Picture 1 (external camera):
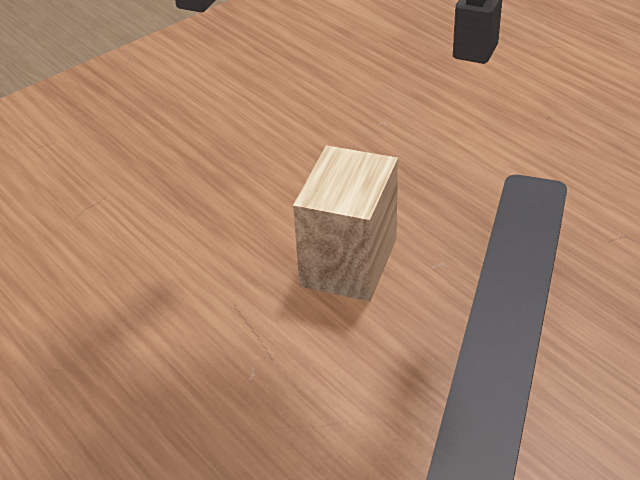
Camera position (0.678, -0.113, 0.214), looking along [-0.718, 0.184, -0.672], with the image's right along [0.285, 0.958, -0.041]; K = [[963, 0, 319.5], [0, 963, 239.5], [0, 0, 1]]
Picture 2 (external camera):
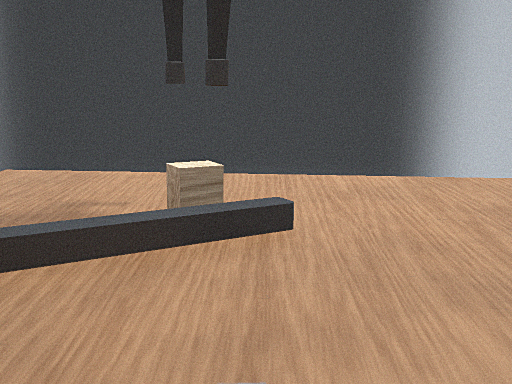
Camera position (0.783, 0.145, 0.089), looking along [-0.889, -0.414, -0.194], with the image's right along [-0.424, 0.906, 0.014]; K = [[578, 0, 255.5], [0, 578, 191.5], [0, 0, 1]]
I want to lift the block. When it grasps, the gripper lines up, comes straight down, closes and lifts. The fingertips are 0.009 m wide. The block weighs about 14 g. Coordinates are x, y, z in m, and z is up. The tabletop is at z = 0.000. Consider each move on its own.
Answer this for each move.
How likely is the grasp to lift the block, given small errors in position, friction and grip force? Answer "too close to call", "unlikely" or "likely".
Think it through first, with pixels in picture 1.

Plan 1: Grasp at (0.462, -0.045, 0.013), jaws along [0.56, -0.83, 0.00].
Open fingertips: (284, 290) and (422, 172)
Their height above the table: 0.013 m
Way in: clear.
The fingers overlap it by 0.021 m from their tips.
Width at the pads: 0.034 m
Once gripped, the pads press on it about 15° from head-on.
Weight: about 14 g
Center of mass: (348, 223), 0.001 m horizontally from the middle of where it's gripped
The pads can hold that.
Answer: likely

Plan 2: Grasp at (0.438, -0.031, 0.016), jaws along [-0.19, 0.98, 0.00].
Open fingertips: (277, 199) and (460, 133)
Their height above the table: 0.016 m
Way in: clear.
The fingers overlap it by 0.017 m from their tips.
They only catch its edge, so the first finger pushes it aside.
Answer: unlikely

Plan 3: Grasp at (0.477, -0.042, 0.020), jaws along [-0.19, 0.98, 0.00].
Open fingertips: (276, 280) and (479, 200)
Their height above the table: 0.020 m
Way in: clear.
The fingers overlap it by 0.014 m from their tips.
They meet a corner or a slope.
That's too steep for friction to hold.
Answer: unlikely
